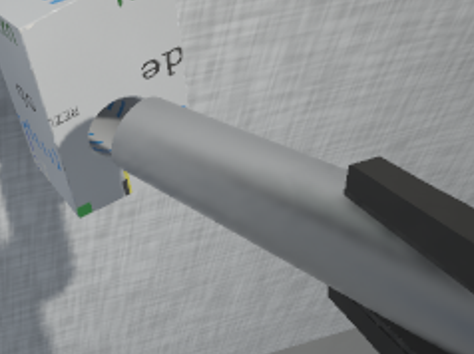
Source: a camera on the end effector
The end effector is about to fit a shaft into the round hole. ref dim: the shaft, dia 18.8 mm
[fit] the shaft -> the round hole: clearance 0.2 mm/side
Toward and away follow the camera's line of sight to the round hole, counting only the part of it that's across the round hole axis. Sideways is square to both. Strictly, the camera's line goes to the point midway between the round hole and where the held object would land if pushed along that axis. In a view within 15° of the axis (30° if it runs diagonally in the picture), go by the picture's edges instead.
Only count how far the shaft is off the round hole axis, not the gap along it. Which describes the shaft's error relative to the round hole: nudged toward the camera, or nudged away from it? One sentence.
It's nudged toward the camera.
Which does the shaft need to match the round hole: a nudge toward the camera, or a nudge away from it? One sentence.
It needs a nudge away from the camera.
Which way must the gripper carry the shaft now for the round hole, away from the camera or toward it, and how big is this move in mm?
Away from the camera, 14 mm.
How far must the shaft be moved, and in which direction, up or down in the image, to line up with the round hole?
2 mm down
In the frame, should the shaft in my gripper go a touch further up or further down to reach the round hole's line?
down
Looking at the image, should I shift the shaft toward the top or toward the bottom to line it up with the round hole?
Shift it toward the bottom of the image.
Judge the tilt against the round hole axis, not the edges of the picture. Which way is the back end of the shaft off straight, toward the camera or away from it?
Away from the camera, by 11°.
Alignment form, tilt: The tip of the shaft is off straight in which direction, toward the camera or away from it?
The tip is off straight by 11° toward the camera.
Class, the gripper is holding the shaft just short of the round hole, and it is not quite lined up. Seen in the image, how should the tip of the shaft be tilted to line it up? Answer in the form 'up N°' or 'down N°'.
up 12°
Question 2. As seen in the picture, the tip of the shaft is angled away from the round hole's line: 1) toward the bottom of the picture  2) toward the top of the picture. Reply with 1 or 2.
1
